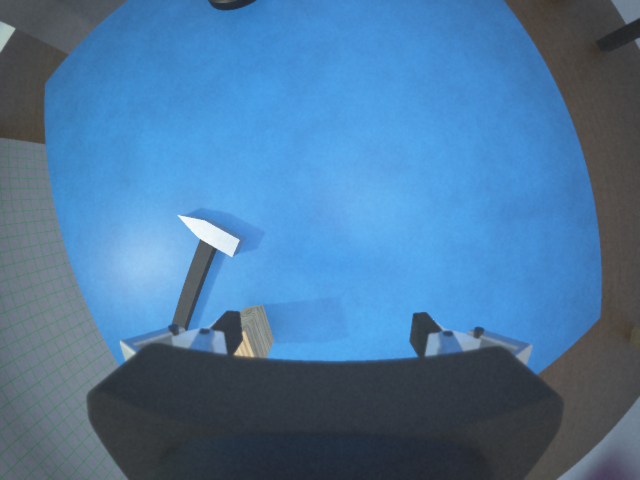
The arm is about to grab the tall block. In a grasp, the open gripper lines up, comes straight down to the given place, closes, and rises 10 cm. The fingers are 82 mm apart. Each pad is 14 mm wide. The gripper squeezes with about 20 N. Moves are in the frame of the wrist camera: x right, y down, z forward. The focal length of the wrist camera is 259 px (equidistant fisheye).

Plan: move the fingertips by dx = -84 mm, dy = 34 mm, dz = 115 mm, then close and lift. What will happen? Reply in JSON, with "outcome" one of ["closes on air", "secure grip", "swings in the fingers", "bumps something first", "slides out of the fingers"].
{"outcome": "slides out of the fingers"}

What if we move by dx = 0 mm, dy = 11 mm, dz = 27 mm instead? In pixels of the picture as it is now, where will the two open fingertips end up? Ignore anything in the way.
(255, 328) and (394, 330)

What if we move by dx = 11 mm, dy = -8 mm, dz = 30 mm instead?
(274, 299) and (412, 298)

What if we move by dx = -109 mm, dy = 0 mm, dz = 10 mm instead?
(102, 302) and (200, 318)

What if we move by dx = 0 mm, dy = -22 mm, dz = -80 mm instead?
(123, 341) and (542, 341)
